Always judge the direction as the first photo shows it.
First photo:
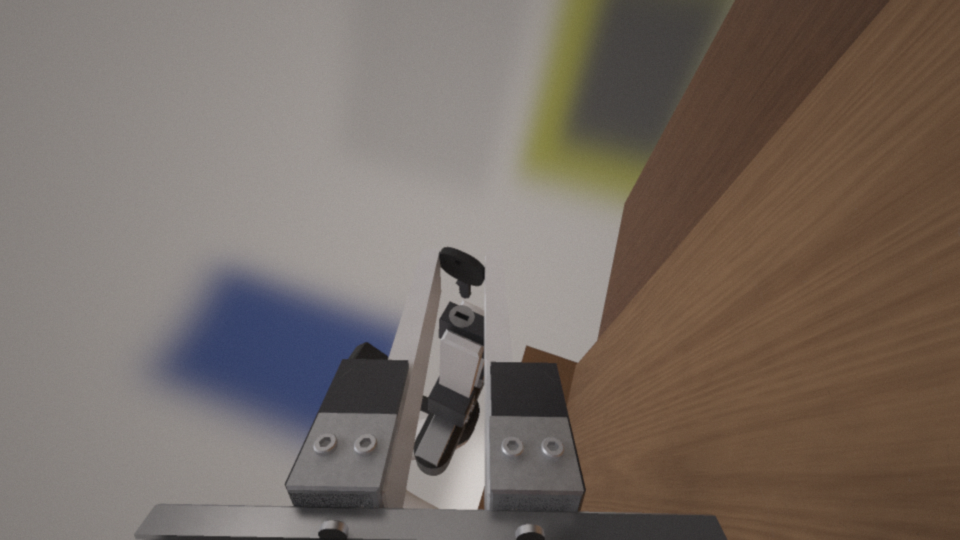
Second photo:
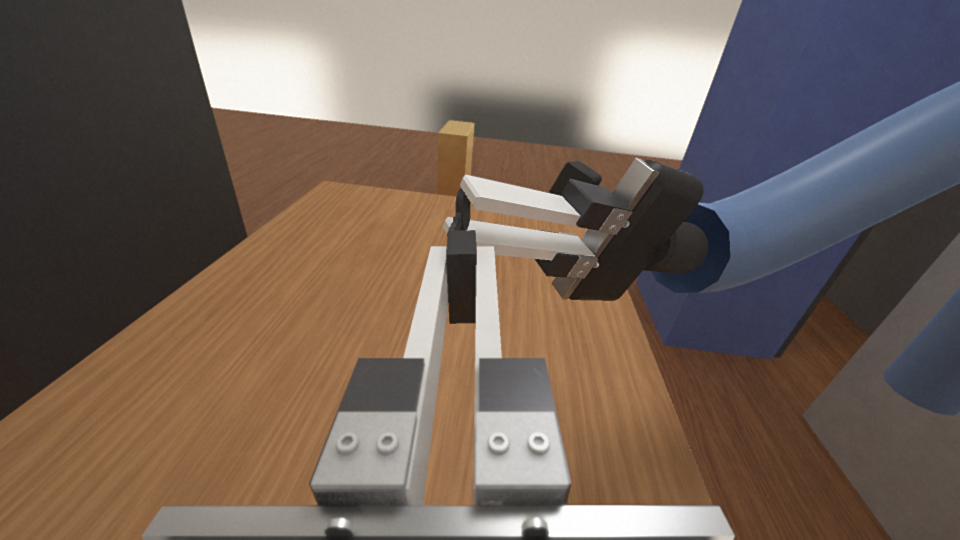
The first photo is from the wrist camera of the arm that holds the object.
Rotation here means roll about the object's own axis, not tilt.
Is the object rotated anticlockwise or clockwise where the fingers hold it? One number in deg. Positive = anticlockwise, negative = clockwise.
-26

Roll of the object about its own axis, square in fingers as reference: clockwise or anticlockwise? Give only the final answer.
Clockwise
